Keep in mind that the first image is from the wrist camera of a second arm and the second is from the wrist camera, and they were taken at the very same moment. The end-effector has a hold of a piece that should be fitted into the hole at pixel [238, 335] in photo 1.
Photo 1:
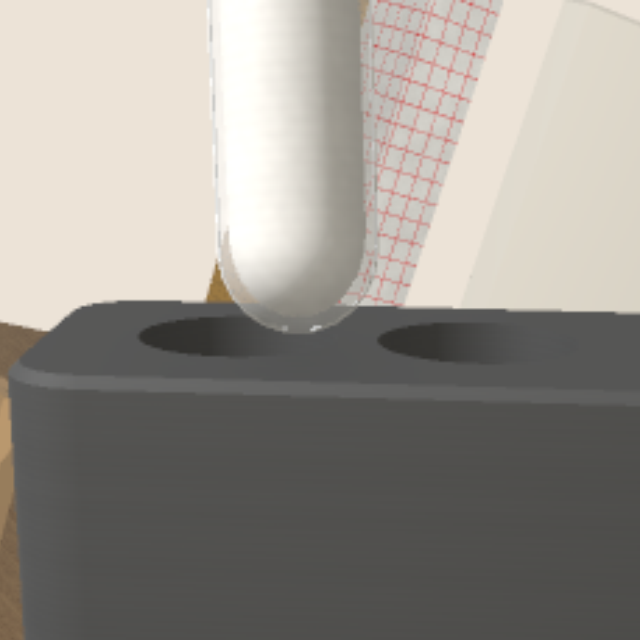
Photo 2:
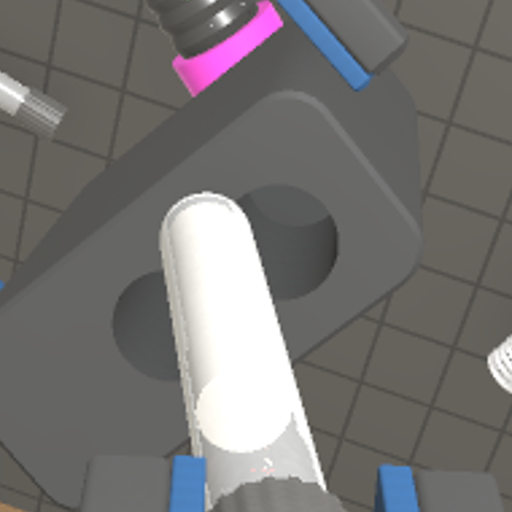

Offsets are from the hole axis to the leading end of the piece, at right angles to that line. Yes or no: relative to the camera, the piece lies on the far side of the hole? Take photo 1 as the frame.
No
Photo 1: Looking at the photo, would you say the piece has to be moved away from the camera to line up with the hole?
Yes
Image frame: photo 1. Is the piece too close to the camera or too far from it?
Too close
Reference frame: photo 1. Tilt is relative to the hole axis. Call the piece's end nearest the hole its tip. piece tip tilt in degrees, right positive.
2
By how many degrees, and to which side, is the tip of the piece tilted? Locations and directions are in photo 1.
2° to the right
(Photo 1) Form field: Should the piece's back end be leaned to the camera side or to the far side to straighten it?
The back end should be leaned 14° to the camera side.
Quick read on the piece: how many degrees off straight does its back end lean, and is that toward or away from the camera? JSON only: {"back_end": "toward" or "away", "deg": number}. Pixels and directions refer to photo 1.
{"back_end": "away", "deg": 14}
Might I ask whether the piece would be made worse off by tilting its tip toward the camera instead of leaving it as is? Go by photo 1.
Yes
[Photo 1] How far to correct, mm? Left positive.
3 mm
